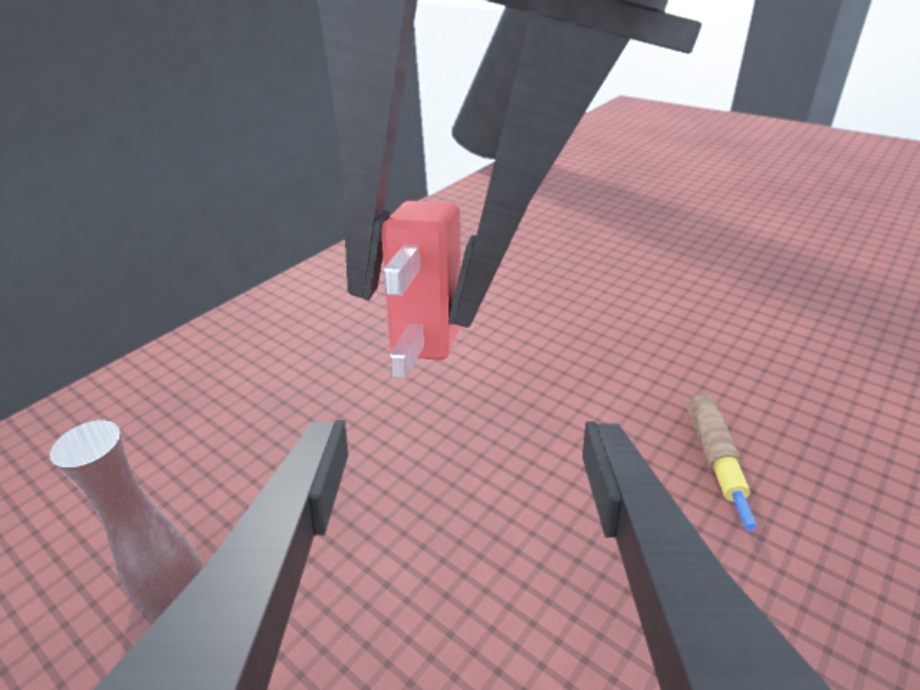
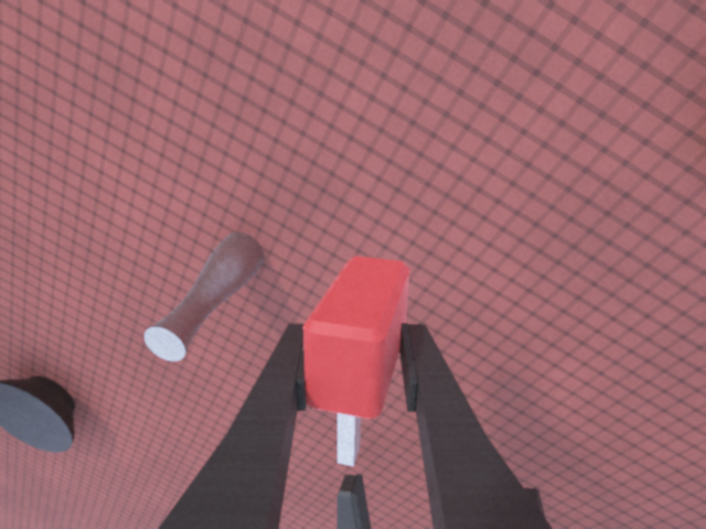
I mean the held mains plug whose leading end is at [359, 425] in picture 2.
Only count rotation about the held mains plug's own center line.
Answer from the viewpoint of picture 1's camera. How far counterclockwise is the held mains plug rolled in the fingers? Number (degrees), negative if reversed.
+14
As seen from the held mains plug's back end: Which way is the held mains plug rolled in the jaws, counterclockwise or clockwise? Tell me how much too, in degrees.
Clockwise, 14°
